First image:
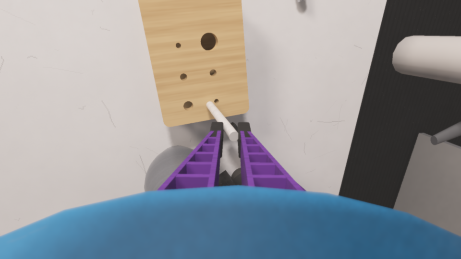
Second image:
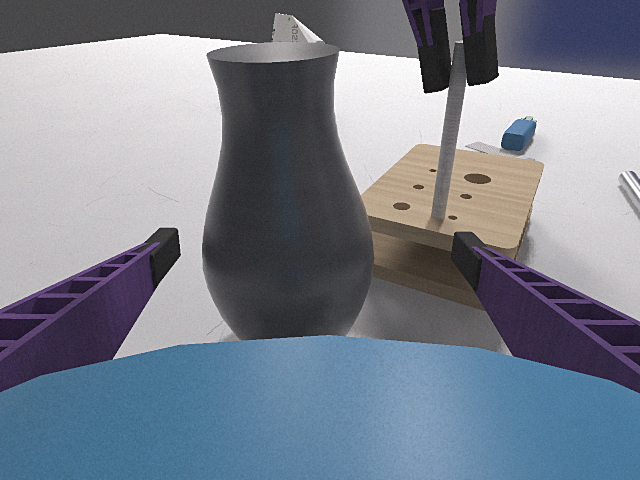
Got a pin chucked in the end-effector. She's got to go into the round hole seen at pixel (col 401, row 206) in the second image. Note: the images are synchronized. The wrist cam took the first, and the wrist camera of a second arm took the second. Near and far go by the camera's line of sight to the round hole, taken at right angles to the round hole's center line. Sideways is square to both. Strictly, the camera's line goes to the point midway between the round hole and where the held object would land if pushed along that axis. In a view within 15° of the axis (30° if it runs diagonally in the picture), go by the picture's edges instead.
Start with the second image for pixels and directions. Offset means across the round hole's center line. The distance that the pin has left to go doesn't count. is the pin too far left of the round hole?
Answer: no
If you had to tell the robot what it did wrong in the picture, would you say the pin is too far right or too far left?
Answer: I'd say it's too far right.
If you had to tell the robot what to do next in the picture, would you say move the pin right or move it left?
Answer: I'd say move it left.
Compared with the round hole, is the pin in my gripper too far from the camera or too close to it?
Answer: It's too close to the camera.
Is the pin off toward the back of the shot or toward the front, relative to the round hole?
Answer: Toward the front
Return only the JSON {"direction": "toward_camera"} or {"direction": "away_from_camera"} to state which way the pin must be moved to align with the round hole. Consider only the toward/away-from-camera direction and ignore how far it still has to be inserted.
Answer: {"direction": "away_from_camera"}
